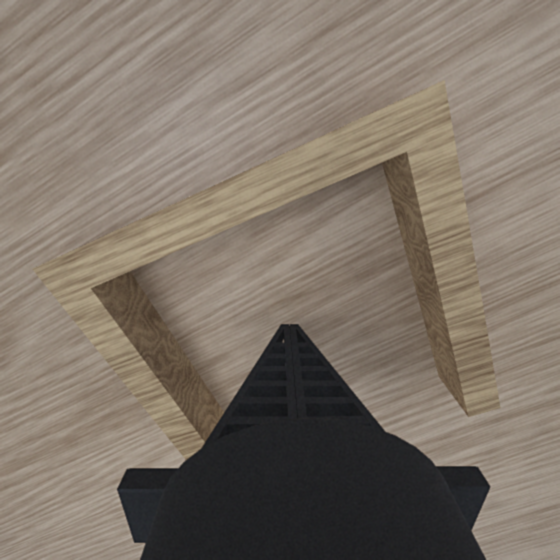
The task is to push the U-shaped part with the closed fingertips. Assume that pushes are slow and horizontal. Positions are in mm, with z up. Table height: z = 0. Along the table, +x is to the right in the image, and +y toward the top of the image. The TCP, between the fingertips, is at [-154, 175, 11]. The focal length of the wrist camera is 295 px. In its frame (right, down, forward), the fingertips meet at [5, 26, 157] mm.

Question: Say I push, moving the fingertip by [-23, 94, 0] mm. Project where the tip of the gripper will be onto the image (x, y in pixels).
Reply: [236, 131]

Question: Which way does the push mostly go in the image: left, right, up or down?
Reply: up

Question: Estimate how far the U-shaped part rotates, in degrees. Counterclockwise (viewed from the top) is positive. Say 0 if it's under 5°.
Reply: 0
